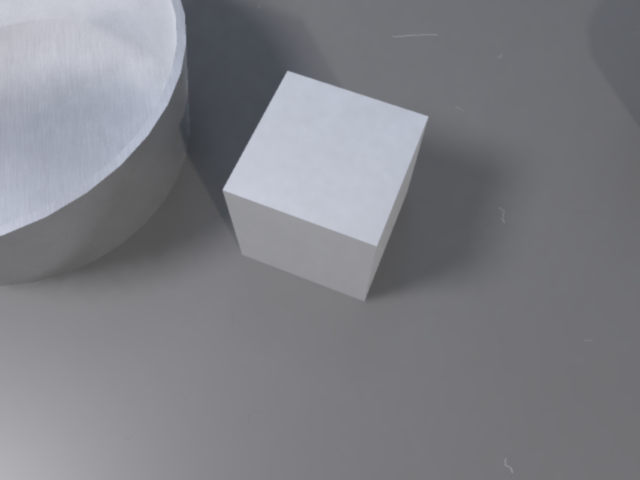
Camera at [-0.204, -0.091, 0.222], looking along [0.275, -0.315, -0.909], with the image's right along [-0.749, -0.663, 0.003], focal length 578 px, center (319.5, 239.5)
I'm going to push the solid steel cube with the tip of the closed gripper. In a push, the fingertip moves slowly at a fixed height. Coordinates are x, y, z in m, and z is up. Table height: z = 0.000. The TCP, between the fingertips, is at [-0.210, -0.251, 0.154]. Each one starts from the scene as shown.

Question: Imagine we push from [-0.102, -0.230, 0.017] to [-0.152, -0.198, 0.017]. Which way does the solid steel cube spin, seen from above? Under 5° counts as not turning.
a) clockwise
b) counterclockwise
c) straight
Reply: a

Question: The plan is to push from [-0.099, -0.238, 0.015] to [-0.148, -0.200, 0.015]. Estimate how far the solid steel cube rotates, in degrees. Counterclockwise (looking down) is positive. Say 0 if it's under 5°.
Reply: -28
